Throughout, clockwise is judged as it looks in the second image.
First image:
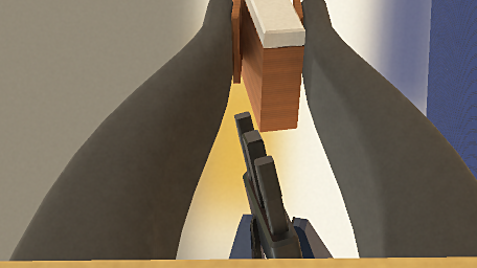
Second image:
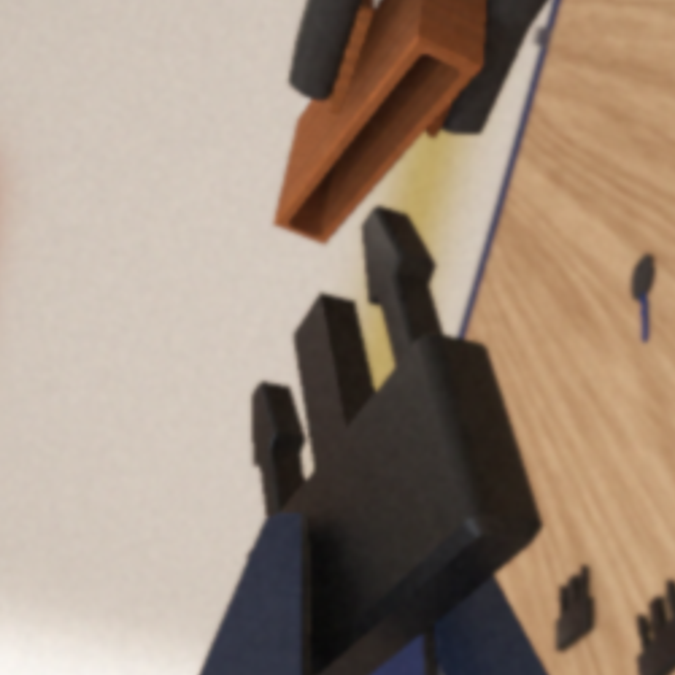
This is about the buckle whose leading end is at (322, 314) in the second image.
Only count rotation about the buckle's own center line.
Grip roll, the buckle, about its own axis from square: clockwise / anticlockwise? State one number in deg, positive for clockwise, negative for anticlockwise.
26
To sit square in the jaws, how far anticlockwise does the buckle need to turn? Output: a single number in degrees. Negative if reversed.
26
